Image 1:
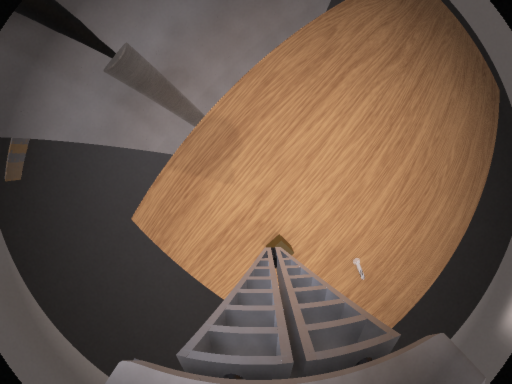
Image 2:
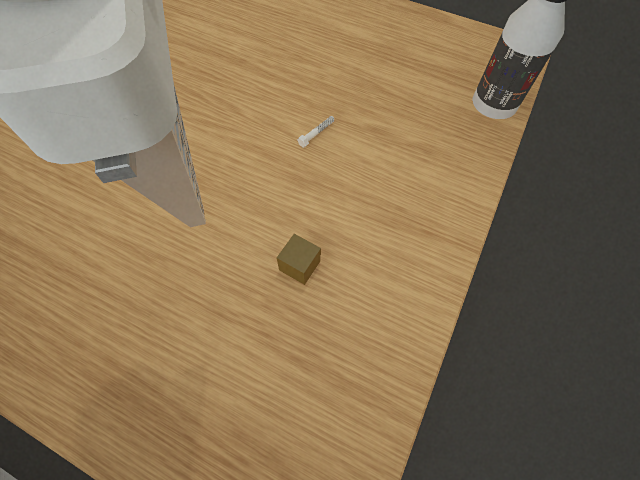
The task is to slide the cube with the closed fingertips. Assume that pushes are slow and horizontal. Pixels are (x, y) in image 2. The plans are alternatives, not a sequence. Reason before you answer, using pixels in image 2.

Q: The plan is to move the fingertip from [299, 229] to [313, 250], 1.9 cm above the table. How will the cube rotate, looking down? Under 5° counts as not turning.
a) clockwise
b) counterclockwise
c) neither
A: Center of mass: [299, 259]
Looking along the push, its line passes 1.6 cm left of the center of mass.
Pushing on the left turns it clockwise.
Answer: a

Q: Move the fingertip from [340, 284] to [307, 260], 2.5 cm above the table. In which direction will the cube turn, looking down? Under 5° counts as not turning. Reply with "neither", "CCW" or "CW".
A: Center of mass: [299, 259]
The line of the push goes through the center of mass.
That leaves almost no lever to turn it.
Answer: neither
